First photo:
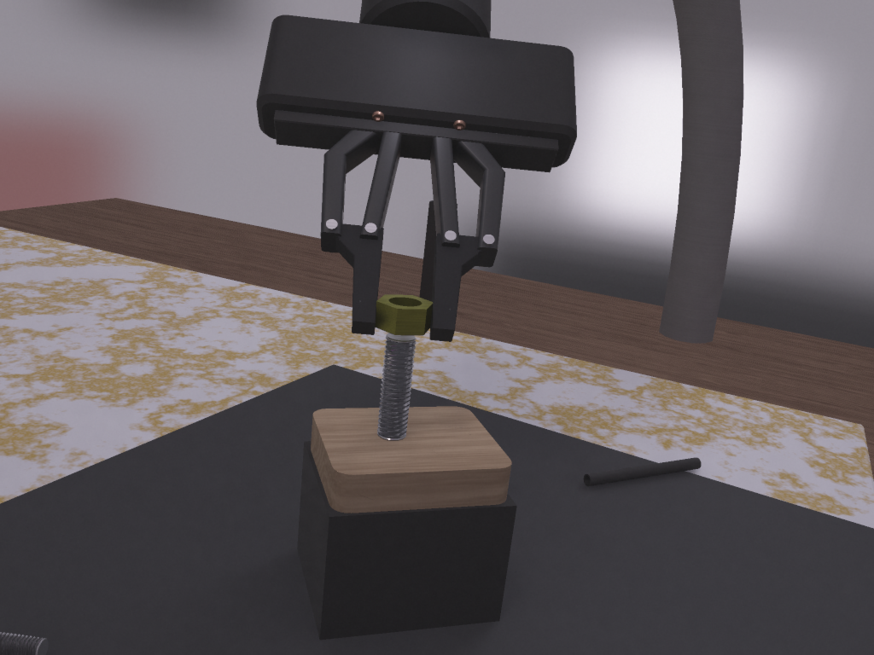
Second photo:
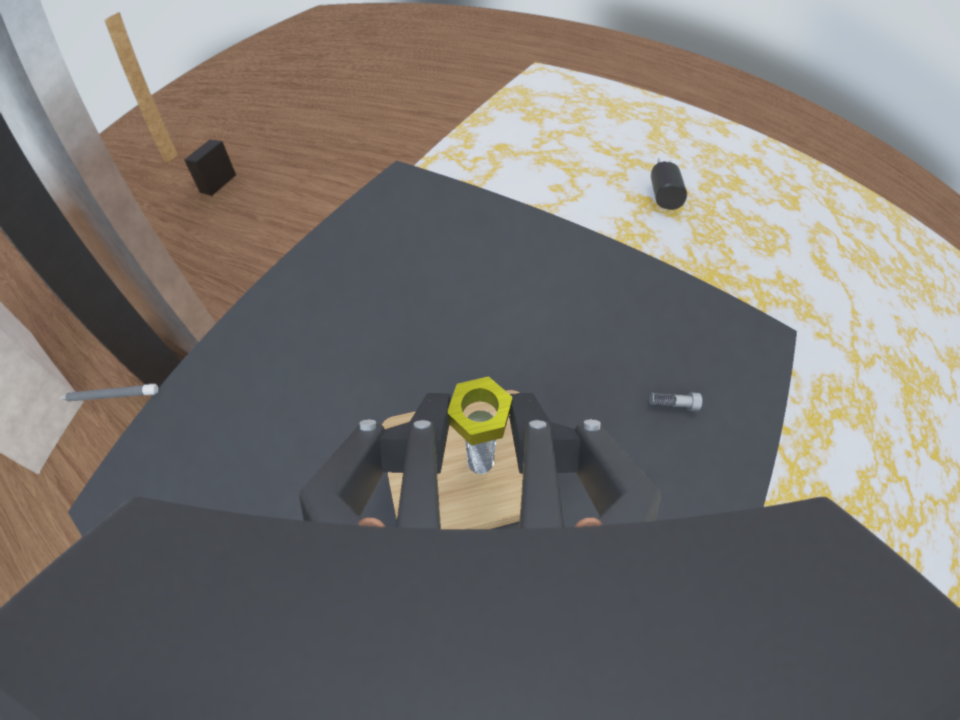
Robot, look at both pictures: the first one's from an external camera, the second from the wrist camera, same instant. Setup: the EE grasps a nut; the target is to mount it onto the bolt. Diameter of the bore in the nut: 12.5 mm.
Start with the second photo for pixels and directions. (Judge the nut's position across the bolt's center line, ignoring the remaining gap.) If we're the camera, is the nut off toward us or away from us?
away from us
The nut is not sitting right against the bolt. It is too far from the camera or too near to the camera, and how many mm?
Too far from the camera, by 1.0 mm.
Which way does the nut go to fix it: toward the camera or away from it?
Toward the camera, 1.0 mm.
